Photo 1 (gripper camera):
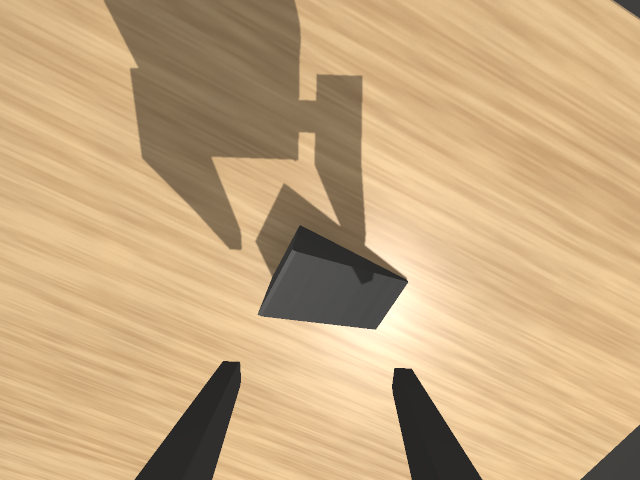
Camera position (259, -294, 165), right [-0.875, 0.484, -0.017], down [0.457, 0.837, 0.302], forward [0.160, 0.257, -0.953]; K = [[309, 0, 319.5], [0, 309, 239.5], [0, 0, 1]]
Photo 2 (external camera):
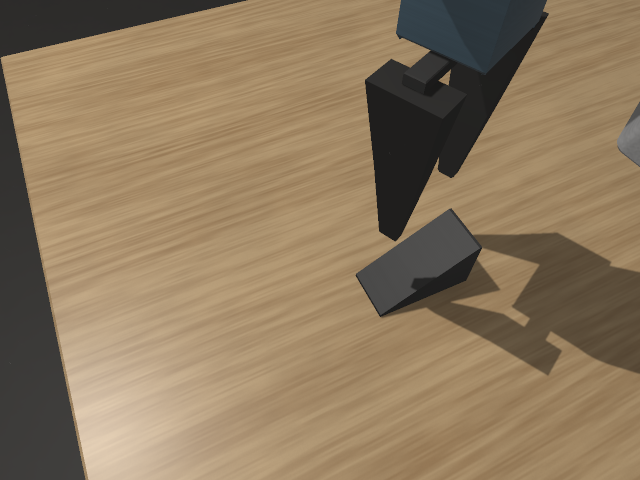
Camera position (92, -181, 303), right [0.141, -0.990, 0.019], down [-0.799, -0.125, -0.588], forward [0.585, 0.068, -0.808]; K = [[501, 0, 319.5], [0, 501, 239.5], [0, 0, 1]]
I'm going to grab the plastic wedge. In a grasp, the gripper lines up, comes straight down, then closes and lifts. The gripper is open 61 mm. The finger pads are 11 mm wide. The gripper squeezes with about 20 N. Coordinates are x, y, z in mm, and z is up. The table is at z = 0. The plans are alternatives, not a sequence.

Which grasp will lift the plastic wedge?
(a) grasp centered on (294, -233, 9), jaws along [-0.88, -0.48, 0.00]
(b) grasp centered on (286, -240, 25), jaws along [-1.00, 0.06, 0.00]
(a)
